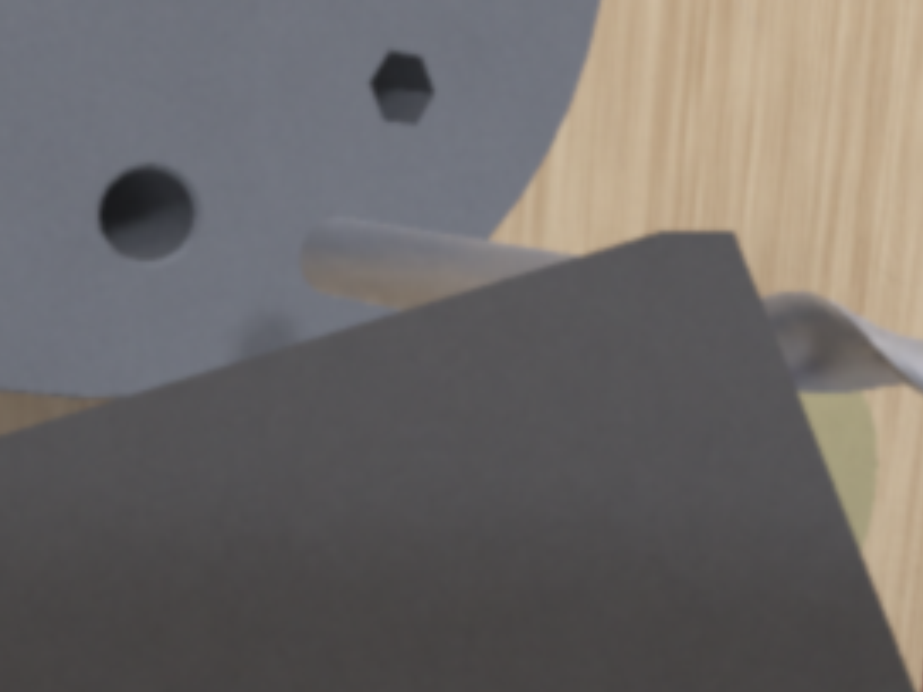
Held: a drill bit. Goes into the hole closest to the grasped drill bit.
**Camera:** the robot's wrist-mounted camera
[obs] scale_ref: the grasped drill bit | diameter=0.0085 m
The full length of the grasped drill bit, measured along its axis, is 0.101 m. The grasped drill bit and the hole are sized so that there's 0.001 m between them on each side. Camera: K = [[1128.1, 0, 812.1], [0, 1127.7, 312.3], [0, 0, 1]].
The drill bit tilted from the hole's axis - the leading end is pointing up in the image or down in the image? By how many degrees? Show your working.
Leading end at (329,254)
50 mm back along its center line: (702,323)
If it were straight, that would be at (693,332)
The difference has a component of 10.7 px up in the image
At about 11.4 px/mm, that's 10.7 / 11.4 = 0.9 mm
Its rear end leans asin(0.9 / 50) = 1° that way, so its leading end points down in the image
Answer: down, 1°
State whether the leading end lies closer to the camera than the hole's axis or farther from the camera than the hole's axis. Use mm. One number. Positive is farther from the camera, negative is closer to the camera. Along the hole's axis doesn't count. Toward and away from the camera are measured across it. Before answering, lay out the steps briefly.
Leading end at (329,254), hole at (151,215)
Gap along the axis ≈ 21.0 mm
Pushed straight in, it lands at (217,230)
Its miss has a component of 67.9 px farther from the camera
Scale that way ≈ 8.52 px/mm
Offset = 67.9 / 8.52 = 8.0 mm
Answer: 8.0
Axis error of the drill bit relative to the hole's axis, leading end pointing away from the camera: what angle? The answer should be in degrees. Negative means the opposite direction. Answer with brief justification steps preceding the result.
Leading end at (329,254)
50 mm back along its center line: (702,323)
If it were straight, that would be at (693,332)
The difference has a component of 7.8 px farther from the camera
At about 6.68 px/mm, that's 7.8 / 6.68 = 1.2 mm
Its rear end leans asin(1.2 / 50) = 1° that way, so its leading end points closer to the camera
Answer: -1
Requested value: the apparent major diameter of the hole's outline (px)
96 px
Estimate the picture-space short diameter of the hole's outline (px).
93 px
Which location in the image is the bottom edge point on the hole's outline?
(140,261)
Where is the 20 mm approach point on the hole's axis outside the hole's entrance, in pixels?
(258,238)
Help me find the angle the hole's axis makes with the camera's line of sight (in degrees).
29°
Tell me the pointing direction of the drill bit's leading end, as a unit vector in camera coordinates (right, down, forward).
[-0.86, -0.15, 0.48]
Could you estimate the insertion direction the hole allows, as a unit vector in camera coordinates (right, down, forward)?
[-0.85, -0.16, 0.50]
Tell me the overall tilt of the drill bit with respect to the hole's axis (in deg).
2°
